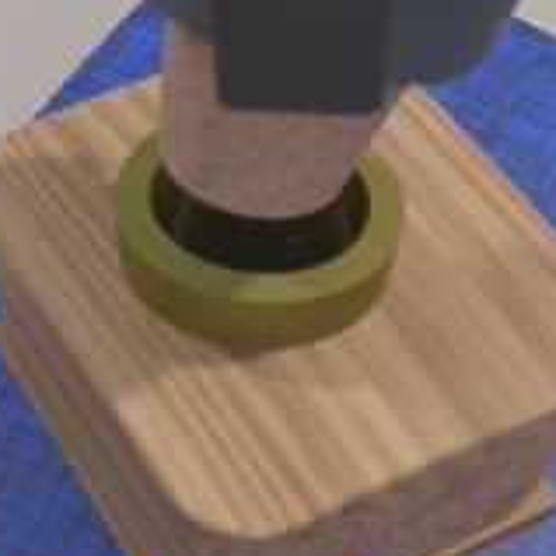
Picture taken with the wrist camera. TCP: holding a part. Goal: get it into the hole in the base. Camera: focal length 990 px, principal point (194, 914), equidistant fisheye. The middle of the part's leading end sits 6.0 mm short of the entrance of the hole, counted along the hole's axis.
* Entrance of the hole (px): (260, 194)
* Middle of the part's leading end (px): (252, 151)
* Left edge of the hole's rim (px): (149, 187)
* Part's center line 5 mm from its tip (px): (261, 126)
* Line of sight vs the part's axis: 47°
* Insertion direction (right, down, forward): [0.00, 0.02, 1.00]
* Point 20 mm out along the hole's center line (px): (270, 87)
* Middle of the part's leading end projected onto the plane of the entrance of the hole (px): (250, 181)
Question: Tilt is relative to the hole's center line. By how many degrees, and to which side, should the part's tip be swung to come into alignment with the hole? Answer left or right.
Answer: 9 degrees, right
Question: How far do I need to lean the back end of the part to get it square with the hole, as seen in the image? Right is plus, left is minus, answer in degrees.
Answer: -9°
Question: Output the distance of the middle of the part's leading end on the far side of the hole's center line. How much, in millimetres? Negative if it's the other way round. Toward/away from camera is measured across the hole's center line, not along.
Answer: 2
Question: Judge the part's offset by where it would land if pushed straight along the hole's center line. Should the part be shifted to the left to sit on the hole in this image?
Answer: No
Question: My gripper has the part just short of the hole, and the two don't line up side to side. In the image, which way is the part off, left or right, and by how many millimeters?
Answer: Left, 1 mm
